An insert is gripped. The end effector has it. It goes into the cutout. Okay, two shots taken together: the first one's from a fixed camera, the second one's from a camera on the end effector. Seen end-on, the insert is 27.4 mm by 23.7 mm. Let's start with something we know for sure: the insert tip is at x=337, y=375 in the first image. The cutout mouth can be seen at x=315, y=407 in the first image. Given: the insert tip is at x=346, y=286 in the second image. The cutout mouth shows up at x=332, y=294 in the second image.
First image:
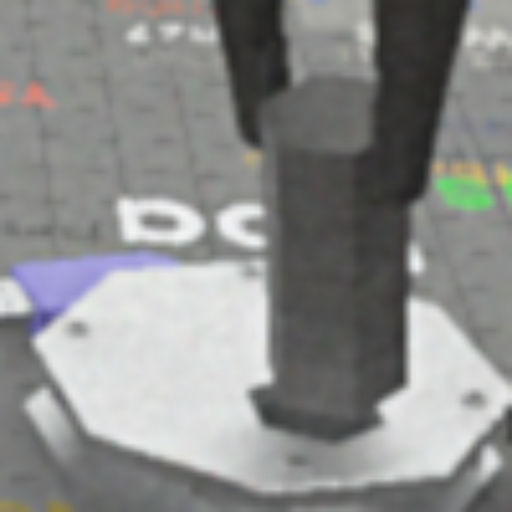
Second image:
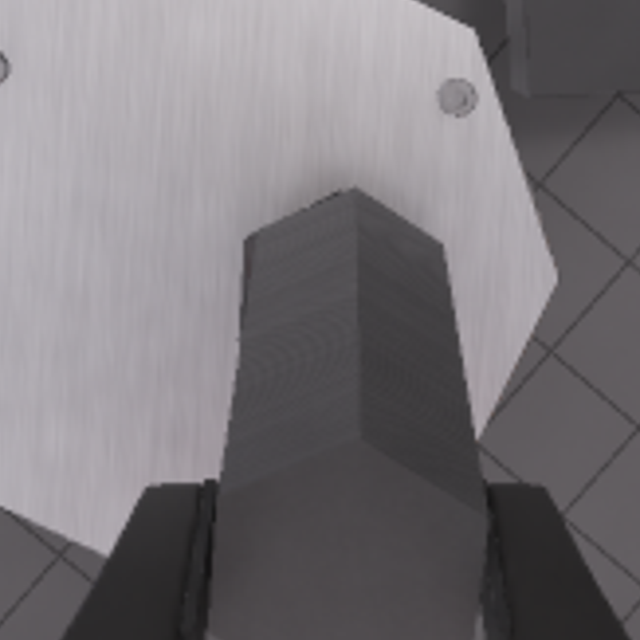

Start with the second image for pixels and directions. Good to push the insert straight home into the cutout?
Not yet. Swing the insert's rear end 13° up in the image, pivoting on its leading end. Shift the insert 1.7 mm left and 2.7 mm down in the image. Then push it straight in.
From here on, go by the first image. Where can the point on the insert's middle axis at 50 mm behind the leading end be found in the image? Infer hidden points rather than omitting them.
x=335, y=154
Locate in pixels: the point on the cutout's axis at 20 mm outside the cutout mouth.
x=331, y=315
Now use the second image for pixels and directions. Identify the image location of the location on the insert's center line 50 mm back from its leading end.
x=346, y=517
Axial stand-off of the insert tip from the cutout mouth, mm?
6.8 mm
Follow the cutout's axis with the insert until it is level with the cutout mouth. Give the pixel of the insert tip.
x=345, y=274
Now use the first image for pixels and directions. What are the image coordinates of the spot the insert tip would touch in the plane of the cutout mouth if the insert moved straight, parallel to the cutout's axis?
x=332, y=406
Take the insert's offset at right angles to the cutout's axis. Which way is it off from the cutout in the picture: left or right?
Right
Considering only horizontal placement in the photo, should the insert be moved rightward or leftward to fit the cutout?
It should be moved leftward.
